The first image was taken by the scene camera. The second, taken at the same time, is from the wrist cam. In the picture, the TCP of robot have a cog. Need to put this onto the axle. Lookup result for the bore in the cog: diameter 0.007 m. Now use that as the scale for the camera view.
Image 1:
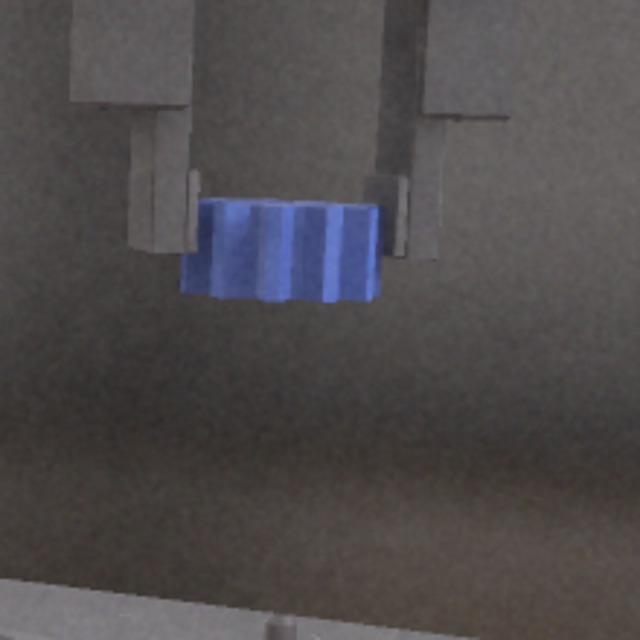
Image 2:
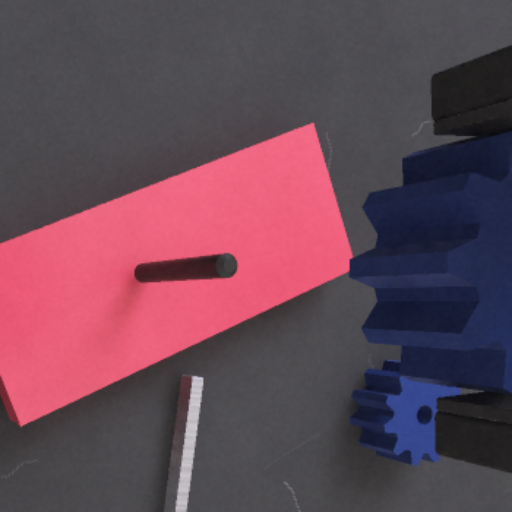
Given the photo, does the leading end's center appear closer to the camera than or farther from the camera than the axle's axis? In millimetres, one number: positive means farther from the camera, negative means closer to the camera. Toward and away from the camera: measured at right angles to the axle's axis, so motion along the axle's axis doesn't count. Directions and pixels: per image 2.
-1.4
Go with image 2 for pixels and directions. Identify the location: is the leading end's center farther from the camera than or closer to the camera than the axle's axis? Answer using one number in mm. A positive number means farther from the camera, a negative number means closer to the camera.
-1.4
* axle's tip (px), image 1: [281, 615]
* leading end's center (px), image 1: [278, 293]
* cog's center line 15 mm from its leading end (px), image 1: [282, 209]
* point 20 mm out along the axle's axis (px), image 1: [286, 508]
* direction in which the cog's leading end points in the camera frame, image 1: [-0.03, 0.98, 0.20]
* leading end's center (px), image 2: [445, 267]
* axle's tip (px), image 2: [230, 265]
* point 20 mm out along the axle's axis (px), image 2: [284, 260]
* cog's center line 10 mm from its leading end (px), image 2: [509, 263]
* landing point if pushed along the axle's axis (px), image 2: [225, 279]
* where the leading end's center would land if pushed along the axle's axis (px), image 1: [262, 613]
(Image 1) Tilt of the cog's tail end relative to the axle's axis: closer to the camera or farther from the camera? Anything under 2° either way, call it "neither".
neither
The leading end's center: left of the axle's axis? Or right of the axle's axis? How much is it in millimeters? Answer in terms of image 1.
left, 3.5 mm
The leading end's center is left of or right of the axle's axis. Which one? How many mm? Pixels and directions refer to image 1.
left, 3.5 mm
